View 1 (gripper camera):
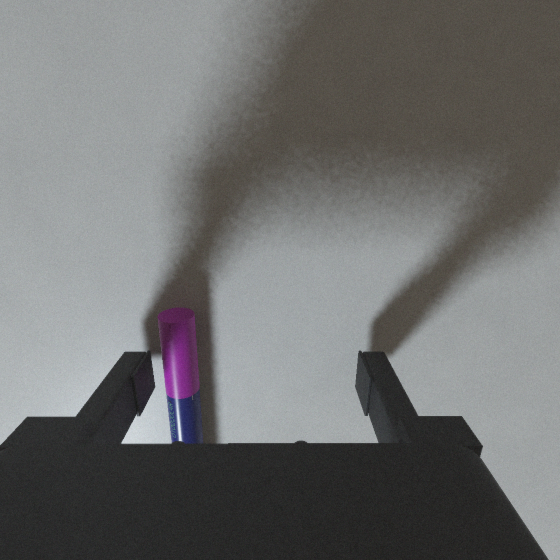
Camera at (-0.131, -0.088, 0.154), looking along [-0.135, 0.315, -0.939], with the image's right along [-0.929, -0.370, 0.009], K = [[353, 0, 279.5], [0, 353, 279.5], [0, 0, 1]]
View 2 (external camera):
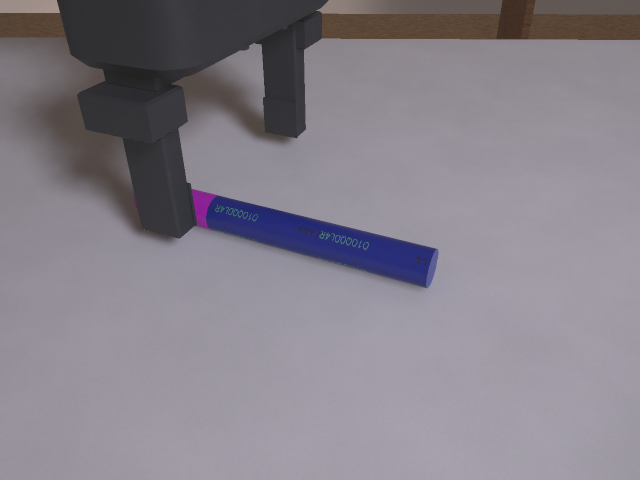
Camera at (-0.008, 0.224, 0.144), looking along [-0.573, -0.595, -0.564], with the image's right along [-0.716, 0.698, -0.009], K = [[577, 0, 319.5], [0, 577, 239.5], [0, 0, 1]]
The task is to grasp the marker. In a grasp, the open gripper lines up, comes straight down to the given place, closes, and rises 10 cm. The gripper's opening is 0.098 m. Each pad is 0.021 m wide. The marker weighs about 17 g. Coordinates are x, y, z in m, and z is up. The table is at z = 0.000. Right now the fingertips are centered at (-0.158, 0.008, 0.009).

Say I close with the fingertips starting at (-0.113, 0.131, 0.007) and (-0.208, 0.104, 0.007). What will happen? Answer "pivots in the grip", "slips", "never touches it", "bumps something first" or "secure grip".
secure grip
